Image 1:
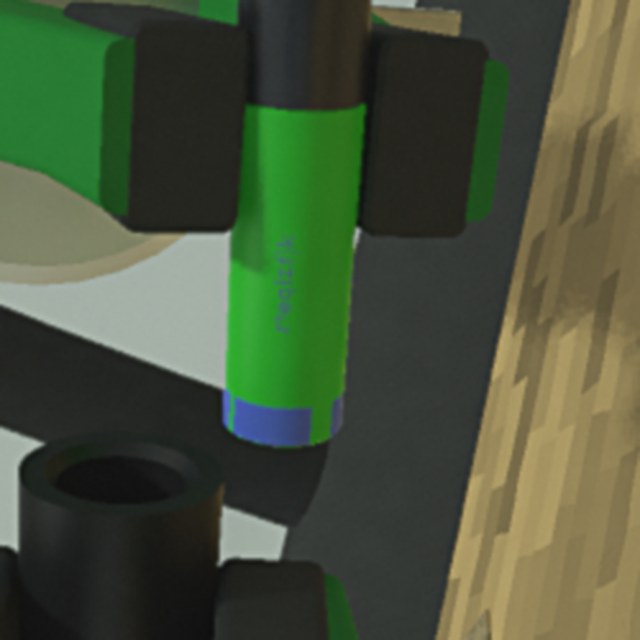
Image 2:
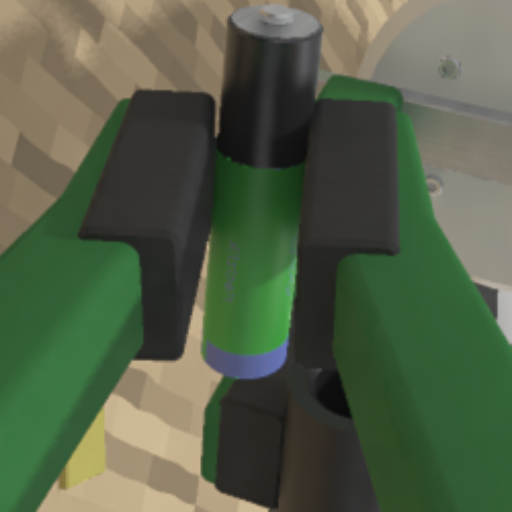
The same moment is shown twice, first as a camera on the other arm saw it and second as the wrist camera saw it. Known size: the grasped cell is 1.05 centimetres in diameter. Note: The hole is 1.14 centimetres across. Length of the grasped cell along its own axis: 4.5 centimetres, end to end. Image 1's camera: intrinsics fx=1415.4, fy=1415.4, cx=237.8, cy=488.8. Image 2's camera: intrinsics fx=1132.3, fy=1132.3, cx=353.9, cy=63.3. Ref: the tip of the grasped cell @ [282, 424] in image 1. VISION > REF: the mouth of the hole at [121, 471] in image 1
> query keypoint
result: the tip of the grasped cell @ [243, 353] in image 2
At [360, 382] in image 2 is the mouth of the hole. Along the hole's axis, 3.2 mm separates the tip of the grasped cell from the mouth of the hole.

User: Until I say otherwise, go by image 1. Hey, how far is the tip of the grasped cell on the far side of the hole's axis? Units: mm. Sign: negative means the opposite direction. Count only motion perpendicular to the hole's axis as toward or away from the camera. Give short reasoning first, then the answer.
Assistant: Image 1: tip at [282, 424], hole at [121, 471]
Image 2: tip at [243, 353], hole at [360, 382]
Let g be the gap along the axis, d the offset away from image 1's camera, and s the offset to the right in image 1
s ≈ 13.9 mm
In image 1 it looks 4.5 mm out along the axis: 0.91 g + 0.41 d - 0.03 s = 4.5
In image 2 it looks 1.7 mm out along the axis: 0.77 g - 0.62 d + 0.15 s = 1.7
Solving: g = 3.3 mm, d = 4.7 mm
Answer: 4.7
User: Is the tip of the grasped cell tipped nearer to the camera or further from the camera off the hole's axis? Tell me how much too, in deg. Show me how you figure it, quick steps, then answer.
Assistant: Tip at [282, 424]
30 mm back along its center line: [300, 81]
If it were straight, that would be at [307, 79]
The difference has a component of 2.1 px nearer to the camera
At about 2.03 px/mm, that's 2.1 / 2.03 = 1.0 mm
Its rear end leans asin(1.0 / 30) = 2° that way, so its tip points further from the camera
Answer: Further, 2°
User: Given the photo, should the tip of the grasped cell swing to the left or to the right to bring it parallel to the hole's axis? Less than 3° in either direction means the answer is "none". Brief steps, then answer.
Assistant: Tip at [282, 424]
30 mm back along its center line: [300, 81]
If it were straight, that would be at [307, 79]
The difference has a component of 7.9 px to the left
At about 12.46 px/mm, that's 7.9 / 12.46 = 0.6 mm
Its rear end leans asin(0.6 / 30) = 1° that way, so its tip points to the right
Answer: none
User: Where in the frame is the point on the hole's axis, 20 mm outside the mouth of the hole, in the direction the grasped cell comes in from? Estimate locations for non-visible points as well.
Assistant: [126, 246]
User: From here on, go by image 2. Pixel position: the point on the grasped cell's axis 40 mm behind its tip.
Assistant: [272, 54]
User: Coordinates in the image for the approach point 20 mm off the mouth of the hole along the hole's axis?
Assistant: [375, 247]
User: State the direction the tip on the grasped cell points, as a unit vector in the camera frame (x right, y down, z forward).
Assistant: [-0.12, 0.91, 0.39]
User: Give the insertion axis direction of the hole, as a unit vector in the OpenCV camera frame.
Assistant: [-0.09, 0.91, 0.41]
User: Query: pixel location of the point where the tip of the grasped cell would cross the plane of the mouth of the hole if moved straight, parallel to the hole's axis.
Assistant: [242, 374]
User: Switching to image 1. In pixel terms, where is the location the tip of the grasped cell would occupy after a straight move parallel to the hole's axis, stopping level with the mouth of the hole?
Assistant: [279, 457]
